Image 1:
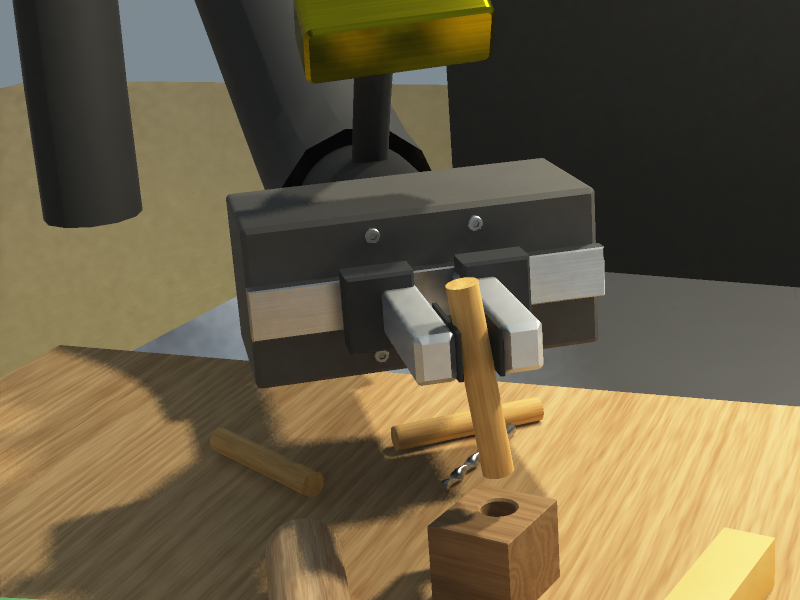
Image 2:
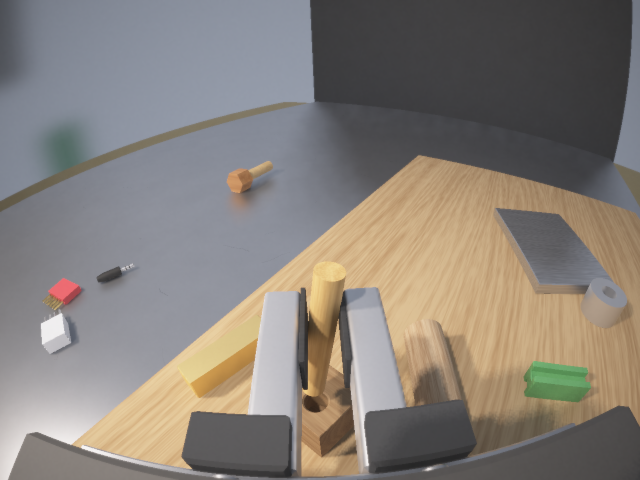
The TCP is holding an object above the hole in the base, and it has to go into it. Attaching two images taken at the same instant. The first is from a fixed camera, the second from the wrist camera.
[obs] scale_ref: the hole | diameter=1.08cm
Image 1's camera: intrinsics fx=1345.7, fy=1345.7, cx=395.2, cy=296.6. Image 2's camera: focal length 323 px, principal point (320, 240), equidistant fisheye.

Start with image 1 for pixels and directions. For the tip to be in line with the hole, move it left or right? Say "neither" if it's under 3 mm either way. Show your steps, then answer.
Tip at (498, 471), hole at (498, 507)
Gap along the axis ≈ 11.8 mm
Pushed straight in, it lands at (500, 507)
Its miss has a component of 1.9 px right
Scale that way ≈ 3.36 px/mm
Offset = 1.9 / 3.36 = 0.6 mm
So: neither

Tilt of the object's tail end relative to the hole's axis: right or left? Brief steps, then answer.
Tip at (498, 471)
50 mm back along its center line: (468, 315)
If it were straight, that would be at (489, 311)
The difference has a component of 21.8 px left
At about 3.53 px/mm, that's 21.8 / 3.53 = 6.2 mm
Its tail end leans asin(6.2 / 50) = 7° that way, so its tip points right
So: Left

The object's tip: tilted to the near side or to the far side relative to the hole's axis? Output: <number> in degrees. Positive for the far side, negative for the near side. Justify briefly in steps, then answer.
Tip at (498, 471)
50 mm back along its center line: (468, 315)
If it were straight, that would be at (489, 311)
The difference has a component of 2.1 px to the near side
At about 1.12 px/mm, that's 2.1 / 1.12 = 1.9 mm
Its tail end leans asin(1.9 / 50) = 2° that way, so its tip points to the far side
So: 2
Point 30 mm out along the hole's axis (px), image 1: (493, 414)
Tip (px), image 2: (313, 386)
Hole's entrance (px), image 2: (316, 401)
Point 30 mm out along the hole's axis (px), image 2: (312, 361)
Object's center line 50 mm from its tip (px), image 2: (326, 297)
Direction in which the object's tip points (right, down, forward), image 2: [-0.09, 0.85, 0.52]
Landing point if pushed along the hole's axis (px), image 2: (314, 400)

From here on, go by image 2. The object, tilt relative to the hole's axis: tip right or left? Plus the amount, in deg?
Left, 7°

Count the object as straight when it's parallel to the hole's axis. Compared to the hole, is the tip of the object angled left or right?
Left.
